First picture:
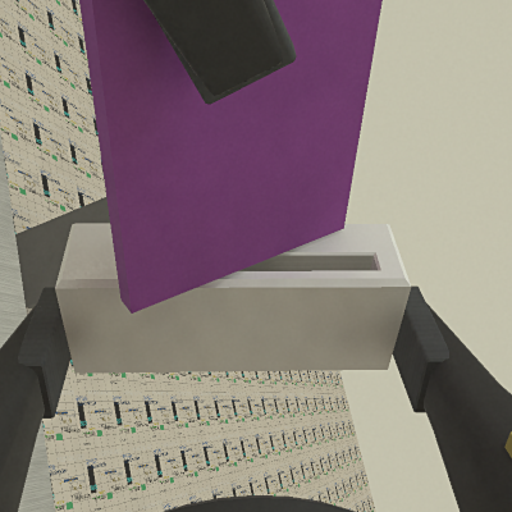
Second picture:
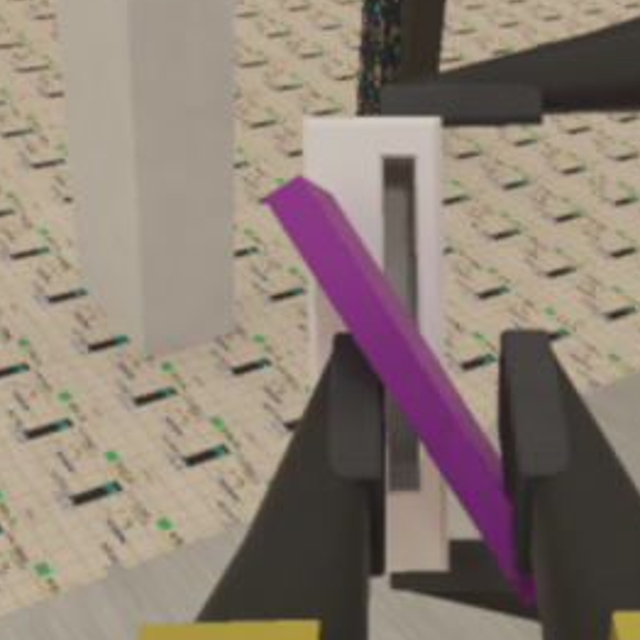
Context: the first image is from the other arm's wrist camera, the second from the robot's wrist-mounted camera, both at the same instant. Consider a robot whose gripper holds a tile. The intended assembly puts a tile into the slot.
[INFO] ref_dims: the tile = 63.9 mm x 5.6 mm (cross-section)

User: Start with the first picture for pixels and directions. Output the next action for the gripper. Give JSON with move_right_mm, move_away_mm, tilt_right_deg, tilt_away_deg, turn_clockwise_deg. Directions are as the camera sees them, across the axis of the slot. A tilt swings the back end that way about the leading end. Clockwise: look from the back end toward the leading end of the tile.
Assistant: {"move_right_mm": 2.9, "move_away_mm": 1.8, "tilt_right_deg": 0, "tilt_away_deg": -1, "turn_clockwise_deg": 31}

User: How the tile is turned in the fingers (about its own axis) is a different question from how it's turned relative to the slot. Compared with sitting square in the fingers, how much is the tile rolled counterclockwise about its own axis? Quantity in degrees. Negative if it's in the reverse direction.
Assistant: +31
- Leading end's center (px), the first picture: (240, 262)
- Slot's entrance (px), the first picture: (252, 261)
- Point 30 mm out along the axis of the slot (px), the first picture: (257, 157)
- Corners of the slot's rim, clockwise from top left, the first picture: (126, 253), (373, 253), (378, 269), (123, 269)
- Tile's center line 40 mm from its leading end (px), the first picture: (245, 114)
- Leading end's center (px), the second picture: (410, 343)
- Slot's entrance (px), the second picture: (401, 327)
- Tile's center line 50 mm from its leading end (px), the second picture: (413, 372)
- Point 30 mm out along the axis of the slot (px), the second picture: (404, 341)
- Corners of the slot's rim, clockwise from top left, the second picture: (381, 157), (415, 157), (421, 491), (388, 492)
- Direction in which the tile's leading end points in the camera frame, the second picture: [-0.03, -0.12, 0.99]
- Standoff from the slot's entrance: 1.1 mm
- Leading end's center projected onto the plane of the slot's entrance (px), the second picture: (410, 342)
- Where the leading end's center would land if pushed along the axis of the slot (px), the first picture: (240, 265)

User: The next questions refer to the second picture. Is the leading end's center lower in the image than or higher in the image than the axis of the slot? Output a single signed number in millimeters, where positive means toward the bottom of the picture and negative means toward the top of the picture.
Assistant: +2.9

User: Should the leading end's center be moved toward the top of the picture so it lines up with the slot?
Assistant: Yes

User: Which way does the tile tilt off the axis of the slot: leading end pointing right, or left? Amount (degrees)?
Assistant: Right, 1°
